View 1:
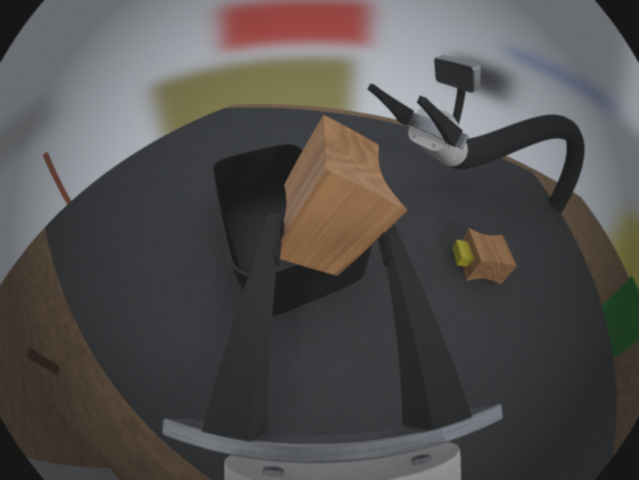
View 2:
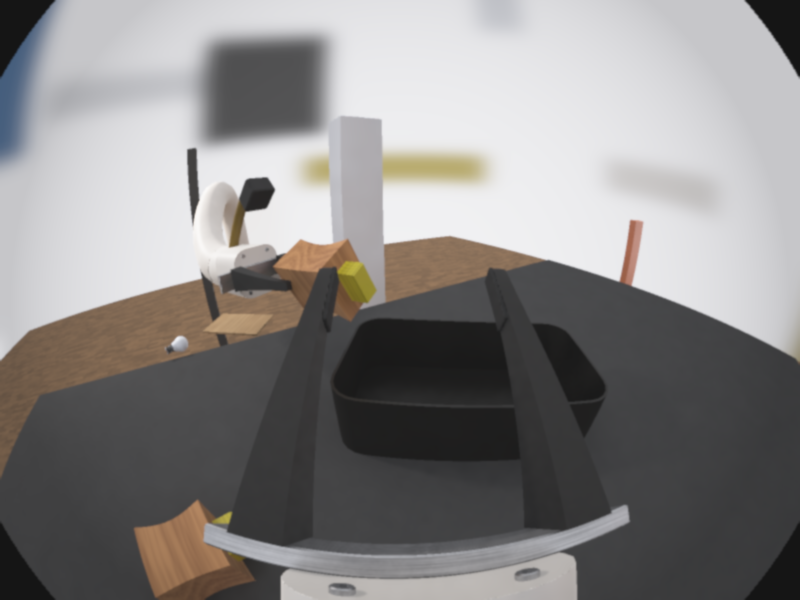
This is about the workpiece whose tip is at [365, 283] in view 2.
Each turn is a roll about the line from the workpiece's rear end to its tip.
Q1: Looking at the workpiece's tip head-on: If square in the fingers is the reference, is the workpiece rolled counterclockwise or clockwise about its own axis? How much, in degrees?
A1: counterclockwise, 27 deg
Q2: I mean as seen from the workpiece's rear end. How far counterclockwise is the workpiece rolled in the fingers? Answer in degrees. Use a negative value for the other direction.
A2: -27
